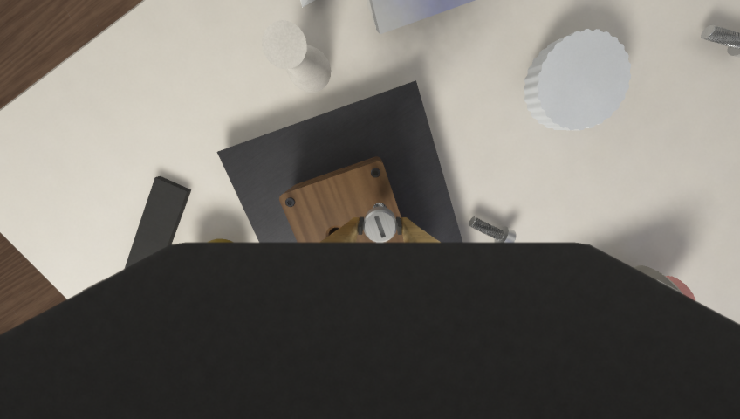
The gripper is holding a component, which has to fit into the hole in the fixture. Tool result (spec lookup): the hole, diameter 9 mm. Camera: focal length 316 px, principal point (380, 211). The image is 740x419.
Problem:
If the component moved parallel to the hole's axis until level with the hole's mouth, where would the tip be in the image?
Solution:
(379, 206)

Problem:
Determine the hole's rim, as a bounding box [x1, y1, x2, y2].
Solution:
[328, 228, 344, 242]

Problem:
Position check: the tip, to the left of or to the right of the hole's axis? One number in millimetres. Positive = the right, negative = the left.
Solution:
22.1

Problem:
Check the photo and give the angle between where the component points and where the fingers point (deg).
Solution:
1

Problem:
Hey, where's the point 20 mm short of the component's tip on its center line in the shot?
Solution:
(379, 219)

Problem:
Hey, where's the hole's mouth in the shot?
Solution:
(336, 235)

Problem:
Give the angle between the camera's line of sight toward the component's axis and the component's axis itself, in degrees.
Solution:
14

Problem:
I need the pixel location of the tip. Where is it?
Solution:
(379, 209)

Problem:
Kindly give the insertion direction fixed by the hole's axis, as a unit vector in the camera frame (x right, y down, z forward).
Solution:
[-0.03, -0.25, 0.97]

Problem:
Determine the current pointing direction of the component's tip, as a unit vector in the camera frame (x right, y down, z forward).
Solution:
[-0.01, -0.25, 0.97]

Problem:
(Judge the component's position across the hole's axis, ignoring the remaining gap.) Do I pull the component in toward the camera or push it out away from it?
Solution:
Push it out away from the camera, 20.1 mm.

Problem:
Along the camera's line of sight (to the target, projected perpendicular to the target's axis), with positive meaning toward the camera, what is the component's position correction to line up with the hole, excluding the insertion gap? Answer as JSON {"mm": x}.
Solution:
{"mm": -20.1}

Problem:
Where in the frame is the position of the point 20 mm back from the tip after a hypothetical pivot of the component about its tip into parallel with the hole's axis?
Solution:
(381, 219)

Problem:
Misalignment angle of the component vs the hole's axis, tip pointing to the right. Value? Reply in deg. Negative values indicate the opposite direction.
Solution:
2

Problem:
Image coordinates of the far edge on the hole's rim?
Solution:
(335, 242)

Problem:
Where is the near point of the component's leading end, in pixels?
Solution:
(380, 202)

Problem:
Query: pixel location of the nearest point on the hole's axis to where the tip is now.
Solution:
(334, 239)

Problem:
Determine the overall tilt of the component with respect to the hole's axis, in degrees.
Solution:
2
